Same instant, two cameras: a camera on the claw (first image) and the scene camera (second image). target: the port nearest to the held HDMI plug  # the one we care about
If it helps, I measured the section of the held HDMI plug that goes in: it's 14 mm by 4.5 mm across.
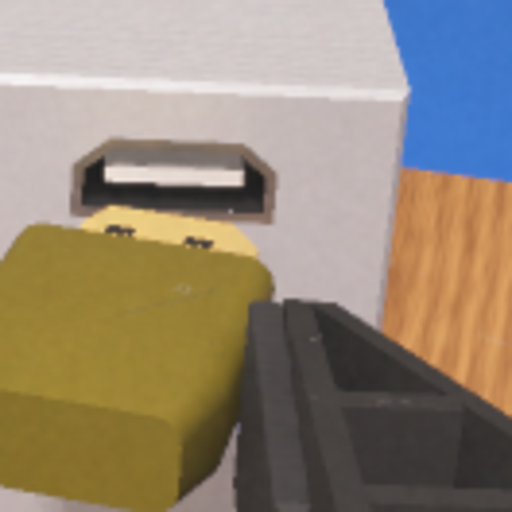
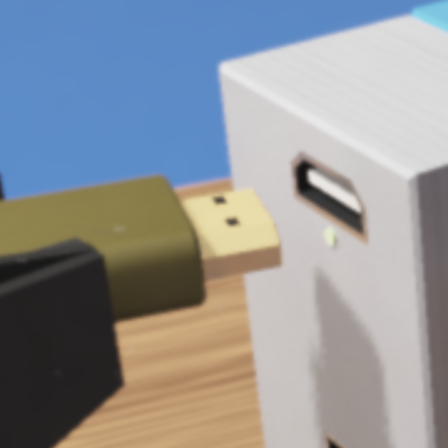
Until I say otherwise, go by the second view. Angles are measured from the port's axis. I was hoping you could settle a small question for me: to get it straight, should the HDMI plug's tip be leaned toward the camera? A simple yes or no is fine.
No
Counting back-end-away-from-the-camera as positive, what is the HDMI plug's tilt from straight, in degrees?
12.8 degrees
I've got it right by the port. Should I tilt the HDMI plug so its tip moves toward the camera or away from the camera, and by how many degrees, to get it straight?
Tip away from the camera, 12.8°
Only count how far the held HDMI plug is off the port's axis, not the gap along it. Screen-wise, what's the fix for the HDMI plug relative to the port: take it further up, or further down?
Take it further up on the screen.
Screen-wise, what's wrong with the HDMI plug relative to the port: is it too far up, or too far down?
It's too far down on the screen.
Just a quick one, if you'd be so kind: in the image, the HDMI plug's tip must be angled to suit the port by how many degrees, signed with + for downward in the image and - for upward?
-7.1°
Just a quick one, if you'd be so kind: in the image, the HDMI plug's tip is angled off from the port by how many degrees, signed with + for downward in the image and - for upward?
+7.1°
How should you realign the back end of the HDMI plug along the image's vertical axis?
Tilt it down
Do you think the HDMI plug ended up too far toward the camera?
No
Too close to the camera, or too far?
Too far.
